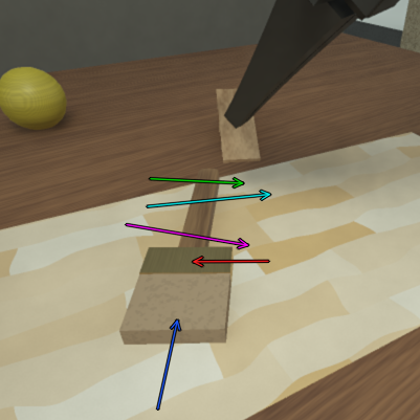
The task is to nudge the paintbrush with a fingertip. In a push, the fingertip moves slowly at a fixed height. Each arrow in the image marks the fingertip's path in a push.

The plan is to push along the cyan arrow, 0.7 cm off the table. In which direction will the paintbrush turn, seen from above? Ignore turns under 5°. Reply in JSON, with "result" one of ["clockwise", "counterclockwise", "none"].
{"result": "clockwise"}

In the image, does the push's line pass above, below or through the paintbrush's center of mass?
Above it

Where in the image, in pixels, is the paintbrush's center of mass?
(191, 255)

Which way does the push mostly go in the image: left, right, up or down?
right

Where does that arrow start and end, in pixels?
From (147, 206) to (269, 194)
